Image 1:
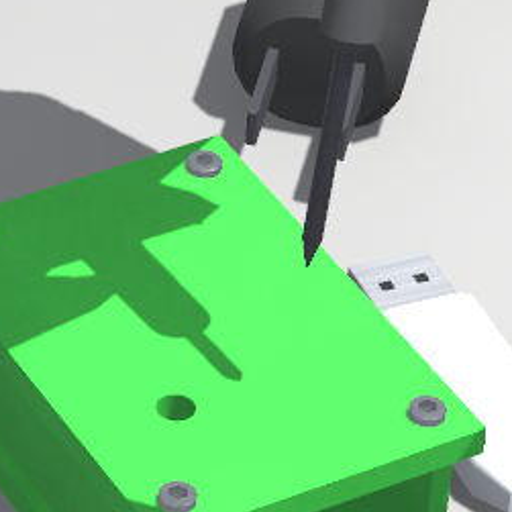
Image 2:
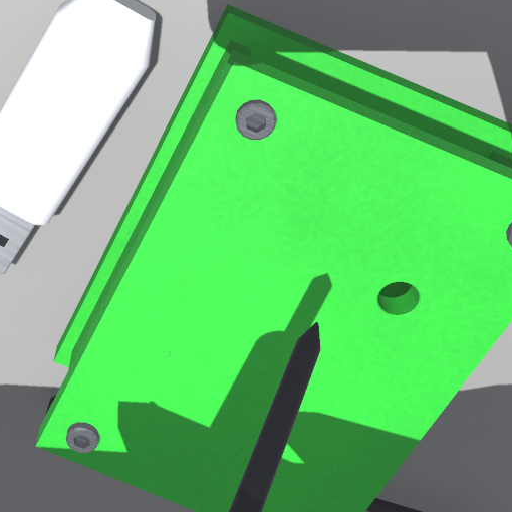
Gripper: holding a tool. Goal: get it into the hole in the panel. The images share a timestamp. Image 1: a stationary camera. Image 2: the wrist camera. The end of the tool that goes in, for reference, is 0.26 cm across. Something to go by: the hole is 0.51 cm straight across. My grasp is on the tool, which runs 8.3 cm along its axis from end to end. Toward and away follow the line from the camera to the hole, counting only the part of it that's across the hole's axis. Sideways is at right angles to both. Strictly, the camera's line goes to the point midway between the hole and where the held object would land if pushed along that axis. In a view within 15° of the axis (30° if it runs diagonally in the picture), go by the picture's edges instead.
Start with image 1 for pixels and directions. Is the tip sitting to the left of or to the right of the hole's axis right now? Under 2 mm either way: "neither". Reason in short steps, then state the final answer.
Tip at (306,267), hole at (175,406)
Gap along the axis ≈ 19.8 mm
Pushed straight in, it lands at (295,385)
Its miss has a component of 118.0 px right
Scale that way ≈ 7.85 px/mm
Offset = 118.0 / 7.85 = 15.0 mm
Final answer: right
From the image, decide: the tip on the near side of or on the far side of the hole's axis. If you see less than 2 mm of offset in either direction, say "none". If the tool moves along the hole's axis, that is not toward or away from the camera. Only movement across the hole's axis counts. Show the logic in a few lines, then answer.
Image 1: tip at (306,267), hole at (175,406)
Image 2: tip at (317,323), hole at (398,299)
Let g be the gap along the axis, d the offset away from image 1's camera, and s the offset to the right in image 1
s ≈ 15.0 mm
In image 1 it looks 18.7 mm out along the axis: 0.75 g + 0.66 d - 0.01 s = 18.7
In image 2 it looks -8.9 mm across the axis (right is positive): -0.98 d - 0.19 s = -8.9
Solving: g = 19.7 mm, d = 6.2 mm
Final answer: far side
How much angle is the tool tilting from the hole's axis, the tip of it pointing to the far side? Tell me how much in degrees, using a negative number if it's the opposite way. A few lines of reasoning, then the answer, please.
Tip at (306,267)
30 mm back along its center line: (348,41)
If it were straight, that would be at (324,77)
The difference has a component of 49.4 px to the far side
At about 4.89 px/mm, that's 49.4 / 4.89 = 10.1 mm
Its tail end leans asin(10.1 / 30) = 20° that way, so its tip points to the near side
Final answer: -20
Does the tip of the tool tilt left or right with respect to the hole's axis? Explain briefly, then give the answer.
Tip at (306,267)
30 mm back along its center line: (348,41)
If it were straight, that would be at (324,77)
The difference has a component of 21.6 px right
At about 8.2 px/mm, that's 21.6 / 8.2 = 2.6 mm
Its tail end leans asin(2.6 / 30) = 5° that way, so its tip points left
Final answer: left
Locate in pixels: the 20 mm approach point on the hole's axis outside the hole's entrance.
(184,286)
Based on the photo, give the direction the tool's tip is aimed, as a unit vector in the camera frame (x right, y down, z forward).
[-0.14, 0.94, 0.30]
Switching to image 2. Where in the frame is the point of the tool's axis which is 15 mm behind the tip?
(280,419)
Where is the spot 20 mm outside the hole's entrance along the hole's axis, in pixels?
(434,400)
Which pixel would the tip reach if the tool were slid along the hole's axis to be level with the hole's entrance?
(298,233)
